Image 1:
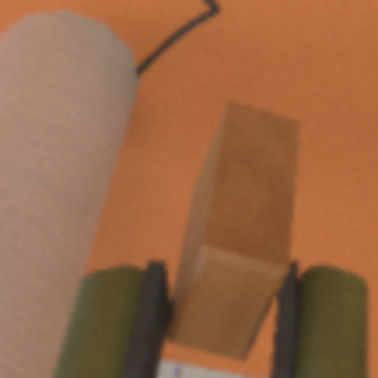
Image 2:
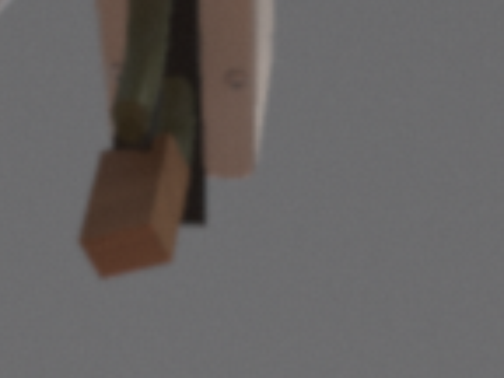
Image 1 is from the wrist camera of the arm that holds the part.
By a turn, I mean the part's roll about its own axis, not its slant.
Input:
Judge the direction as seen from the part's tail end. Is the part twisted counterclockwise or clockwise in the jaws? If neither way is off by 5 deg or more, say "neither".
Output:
Clockwise

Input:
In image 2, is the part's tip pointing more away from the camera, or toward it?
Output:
Toward

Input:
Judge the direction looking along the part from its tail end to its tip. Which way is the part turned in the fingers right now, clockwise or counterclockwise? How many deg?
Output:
21 deg clockwise
